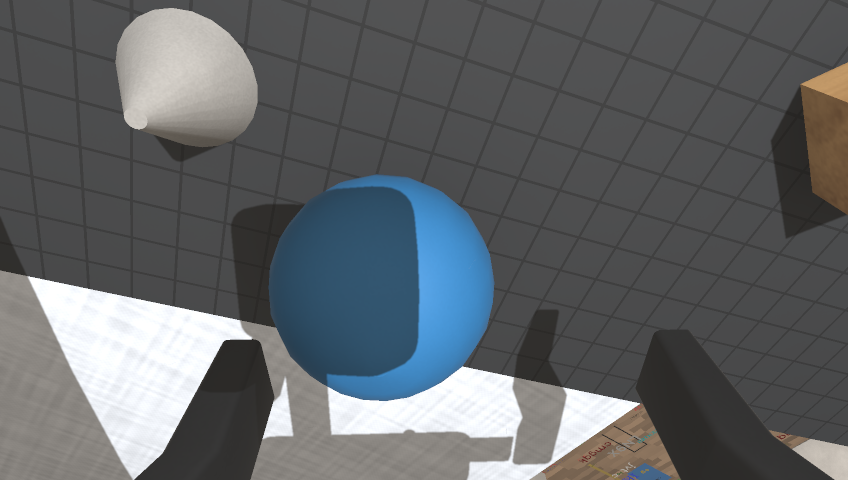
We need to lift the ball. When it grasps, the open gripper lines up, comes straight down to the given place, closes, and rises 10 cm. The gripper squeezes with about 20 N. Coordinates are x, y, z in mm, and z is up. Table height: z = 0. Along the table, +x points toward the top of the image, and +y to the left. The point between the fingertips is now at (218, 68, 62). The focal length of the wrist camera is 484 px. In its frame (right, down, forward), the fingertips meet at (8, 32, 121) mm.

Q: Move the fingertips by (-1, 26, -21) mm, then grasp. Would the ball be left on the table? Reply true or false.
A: false
